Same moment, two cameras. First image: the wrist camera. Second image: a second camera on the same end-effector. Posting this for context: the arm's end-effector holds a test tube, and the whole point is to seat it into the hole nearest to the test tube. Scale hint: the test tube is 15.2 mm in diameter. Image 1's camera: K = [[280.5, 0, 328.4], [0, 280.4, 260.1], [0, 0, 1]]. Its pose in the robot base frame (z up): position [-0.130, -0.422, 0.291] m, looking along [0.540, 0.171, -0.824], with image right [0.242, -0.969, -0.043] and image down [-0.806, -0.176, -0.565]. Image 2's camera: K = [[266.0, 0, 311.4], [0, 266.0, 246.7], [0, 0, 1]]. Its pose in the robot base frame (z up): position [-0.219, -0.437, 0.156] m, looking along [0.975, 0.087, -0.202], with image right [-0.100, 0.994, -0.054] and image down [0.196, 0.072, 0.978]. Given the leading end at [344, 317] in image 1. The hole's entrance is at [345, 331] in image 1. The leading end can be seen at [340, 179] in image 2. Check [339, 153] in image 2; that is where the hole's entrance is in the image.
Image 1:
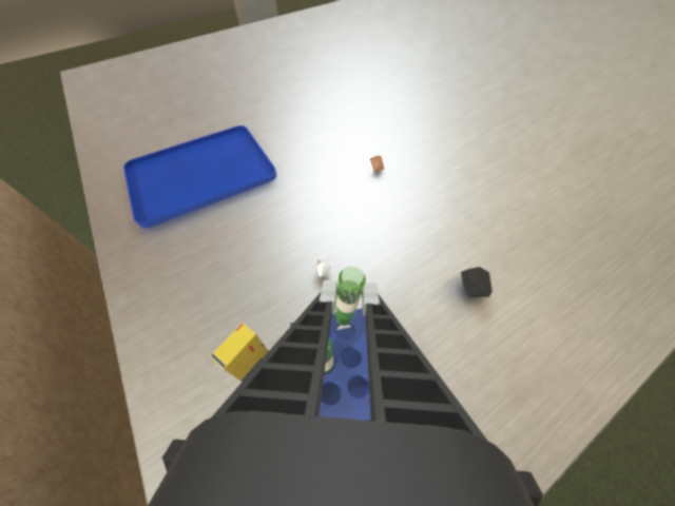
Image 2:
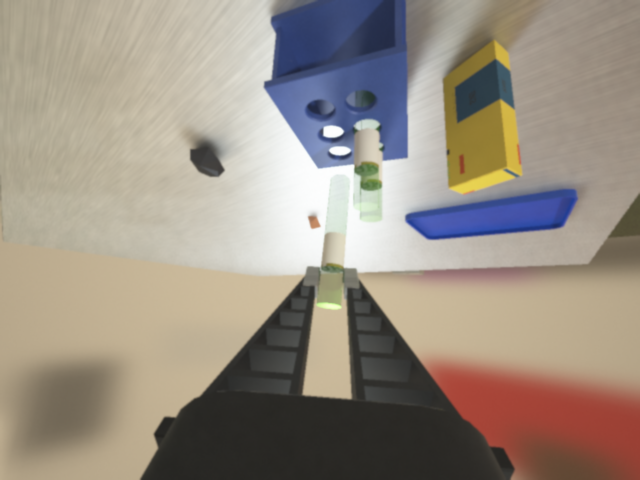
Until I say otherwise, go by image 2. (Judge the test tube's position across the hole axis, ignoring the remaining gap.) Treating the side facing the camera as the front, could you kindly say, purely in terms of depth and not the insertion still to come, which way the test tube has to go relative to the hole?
Toward the front
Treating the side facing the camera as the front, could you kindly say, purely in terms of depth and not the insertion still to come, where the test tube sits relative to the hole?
Behind it
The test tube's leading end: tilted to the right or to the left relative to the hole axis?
right
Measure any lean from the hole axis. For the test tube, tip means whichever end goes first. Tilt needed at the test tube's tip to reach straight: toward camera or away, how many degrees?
Toward, 10°
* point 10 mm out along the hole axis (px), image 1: [345, 327]
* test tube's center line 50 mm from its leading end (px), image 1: [347, 301]
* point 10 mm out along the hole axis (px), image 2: [339, 166]
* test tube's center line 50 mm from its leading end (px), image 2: [334, 240]
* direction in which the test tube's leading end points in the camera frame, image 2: [0.12, -0.92, 0.37]
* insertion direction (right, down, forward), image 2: [0.05, -0.98, 0.20]
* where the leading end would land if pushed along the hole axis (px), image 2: [341, 158]
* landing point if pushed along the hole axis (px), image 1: [344, 324]
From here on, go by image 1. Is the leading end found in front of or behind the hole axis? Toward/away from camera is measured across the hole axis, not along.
behind
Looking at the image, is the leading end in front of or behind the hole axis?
behind
